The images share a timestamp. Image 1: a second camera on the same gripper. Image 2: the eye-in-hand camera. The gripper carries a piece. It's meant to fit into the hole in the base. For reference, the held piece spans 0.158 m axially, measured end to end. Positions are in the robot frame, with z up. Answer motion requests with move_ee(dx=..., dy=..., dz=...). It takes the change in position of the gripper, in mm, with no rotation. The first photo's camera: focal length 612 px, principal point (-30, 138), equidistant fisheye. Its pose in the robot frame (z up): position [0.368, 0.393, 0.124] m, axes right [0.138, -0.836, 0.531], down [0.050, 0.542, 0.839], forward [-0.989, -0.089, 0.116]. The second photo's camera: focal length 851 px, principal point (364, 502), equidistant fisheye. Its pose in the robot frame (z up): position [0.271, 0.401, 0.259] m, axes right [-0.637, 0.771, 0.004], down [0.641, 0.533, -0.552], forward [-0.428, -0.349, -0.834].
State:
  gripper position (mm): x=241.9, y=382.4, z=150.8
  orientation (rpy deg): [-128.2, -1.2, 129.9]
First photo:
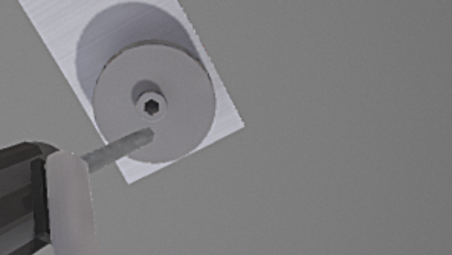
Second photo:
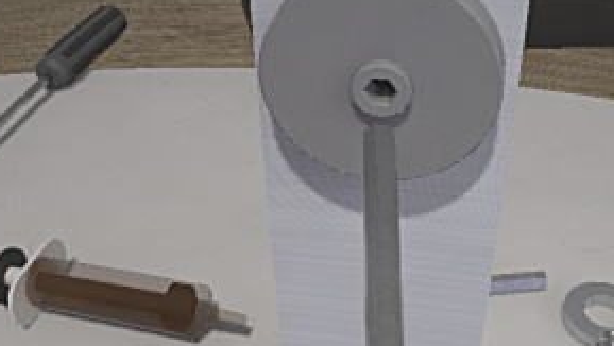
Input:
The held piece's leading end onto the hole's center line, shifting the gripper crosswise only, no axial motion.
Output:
move_ee(dx=1.4, dy=-2.3, dz=-3.4)
